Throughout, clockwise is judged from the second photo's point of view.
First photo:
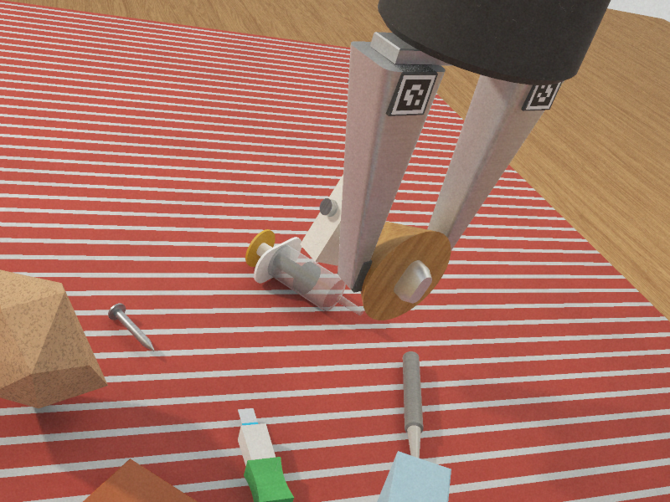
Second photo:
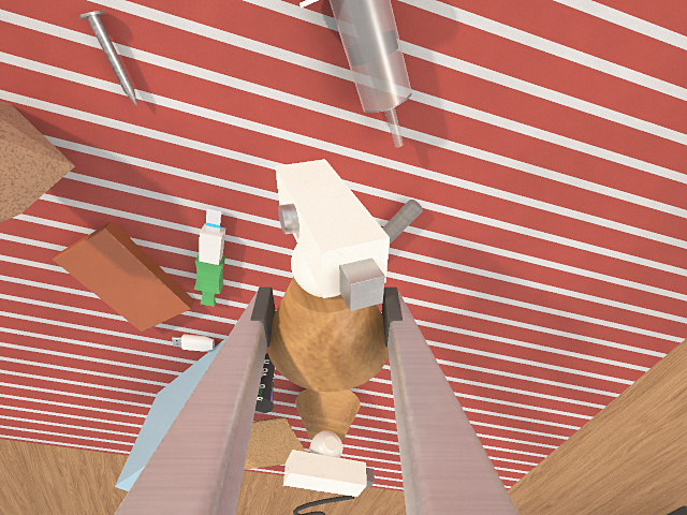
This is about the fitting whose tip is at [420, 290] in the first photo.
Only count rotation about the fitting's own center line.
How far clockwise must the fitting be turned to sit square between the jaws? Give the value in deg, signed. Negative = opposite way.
+20.0

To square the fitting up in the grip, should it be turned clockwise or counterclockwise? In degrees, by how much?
20.0 deg clockwise
